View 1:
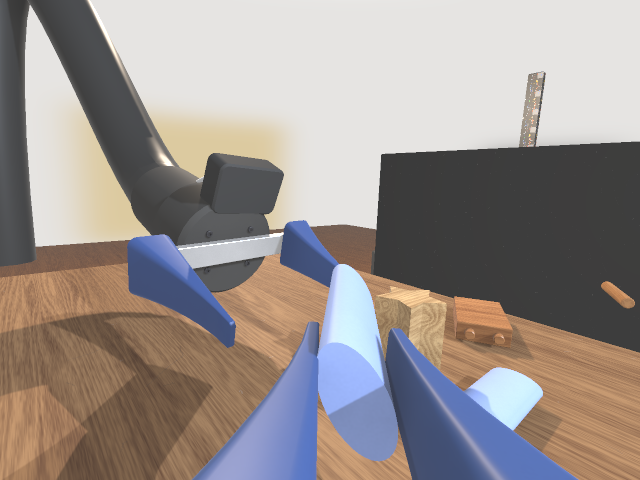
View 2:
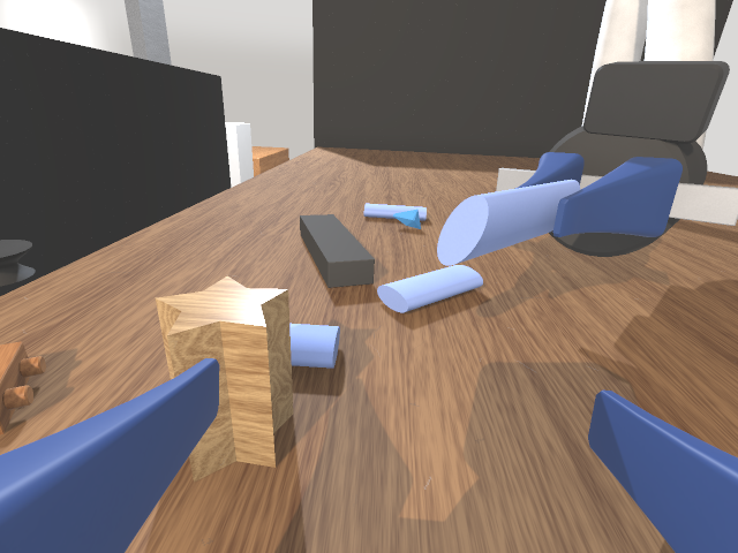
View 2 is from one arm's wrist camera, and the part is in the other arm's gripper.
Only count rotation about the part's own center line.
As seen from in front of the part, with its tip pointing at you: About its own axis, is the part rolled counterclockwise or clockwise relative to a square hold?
clockwise
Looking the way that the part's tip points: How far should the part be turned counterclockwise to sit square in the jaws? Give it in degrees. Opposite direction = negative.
-29
